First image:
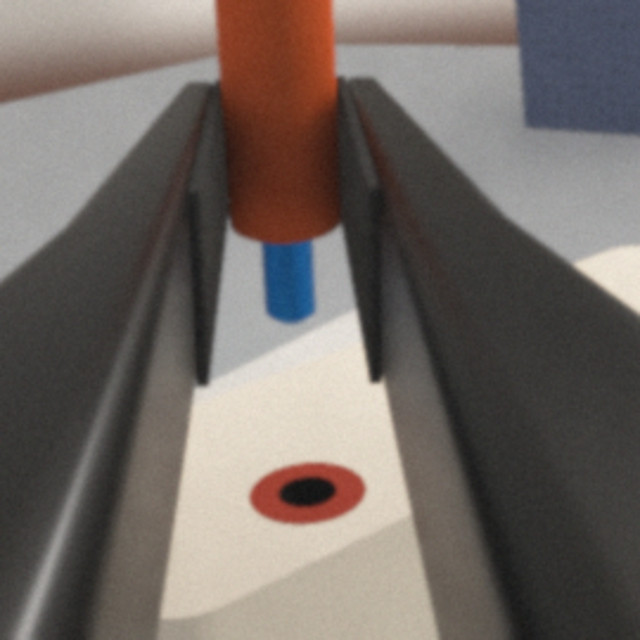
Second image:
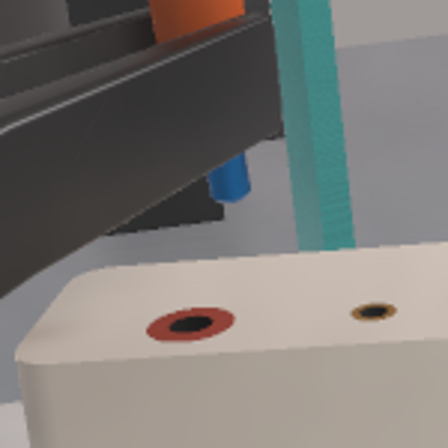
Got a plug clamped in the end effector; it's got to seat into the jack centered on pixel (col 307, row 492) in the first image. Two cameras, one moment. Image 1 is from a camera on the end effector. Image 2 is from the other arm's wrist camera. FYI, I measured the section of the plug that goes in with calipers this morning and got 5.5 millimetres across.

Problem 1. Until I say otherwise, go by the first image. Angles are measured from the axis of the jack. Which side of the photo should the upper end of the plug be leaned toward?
The left.
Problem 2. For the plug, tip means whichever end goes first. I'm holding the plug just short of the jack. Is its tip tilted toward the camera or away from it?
Away from the camera.
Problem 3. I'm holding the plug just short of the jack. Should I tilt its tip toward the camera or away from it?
Toward the camera.
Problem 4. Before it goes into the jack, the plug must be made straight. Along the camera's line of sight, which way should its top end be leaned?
Away from the camera
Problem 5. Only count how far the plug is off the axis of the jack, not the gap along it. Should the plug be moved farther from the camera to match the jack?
No
